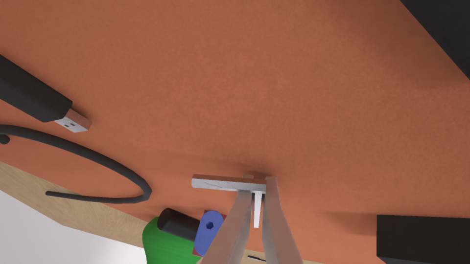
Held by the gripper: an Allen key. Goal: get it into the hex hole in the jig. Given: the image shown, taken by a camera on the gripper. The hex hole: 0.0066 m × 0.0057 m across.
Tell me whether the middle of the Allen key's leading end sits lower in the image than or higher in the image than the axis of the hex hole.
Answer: lower

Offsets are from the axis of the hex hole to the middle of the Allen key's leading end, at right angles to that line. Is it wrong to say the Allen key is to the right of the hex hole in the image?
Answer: No

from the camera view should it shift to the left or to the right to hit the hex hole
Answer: to the left

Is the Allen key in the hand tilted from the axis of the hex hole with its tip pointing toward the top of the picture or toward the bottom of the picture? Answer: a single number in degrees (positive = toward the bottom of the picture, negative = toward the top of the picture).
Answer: 0.0

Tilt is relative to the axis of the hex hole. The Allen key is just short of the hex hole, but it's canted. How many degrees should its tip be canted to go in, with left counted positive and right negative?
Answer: +2.7°

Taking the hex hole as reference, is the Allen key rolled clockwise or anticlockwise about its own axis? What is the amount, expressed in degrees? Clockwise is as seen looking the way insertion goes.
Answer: Hard to tell from this view: probably between 0.0 degrees and 31.0 degrees anticlockwise. I'd look again from closer, or from another side.

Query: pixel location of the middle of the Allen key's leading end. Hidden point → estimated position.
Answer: (256, 223)

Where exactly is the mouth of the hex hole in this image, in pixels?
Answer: (209, 225)

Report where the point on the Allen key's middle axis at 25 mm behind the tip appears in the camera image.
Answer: (256, 215)

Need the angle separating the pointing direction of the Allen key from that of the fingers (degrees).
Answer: 60.4 degrees

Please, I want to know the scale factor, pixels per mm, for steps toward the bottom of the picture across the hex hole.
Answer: 1.3

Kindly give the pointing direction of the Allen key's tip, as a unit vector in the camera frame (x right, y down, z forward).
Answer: [0.05, 0.47, 0.88]

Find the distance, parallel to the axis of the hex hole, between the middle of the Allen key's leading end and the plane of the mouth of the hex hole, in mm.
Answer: Unclear from nearly end-on: probably 10 to 35 mm. A side view would help.

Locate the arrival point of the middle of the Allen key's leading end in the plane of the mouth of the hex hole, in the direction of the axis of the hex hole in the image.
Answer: (254, 231)

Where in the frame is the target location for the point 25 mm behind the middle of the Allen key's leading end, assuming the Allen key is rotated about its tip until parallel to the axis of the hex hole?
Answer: (258, 215)

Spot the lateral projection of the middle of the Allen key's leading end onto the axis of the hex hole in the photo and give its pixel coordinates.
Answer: (205, 216)

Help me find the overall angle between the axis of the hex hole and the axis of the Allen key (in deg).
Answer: 2.7 degrees
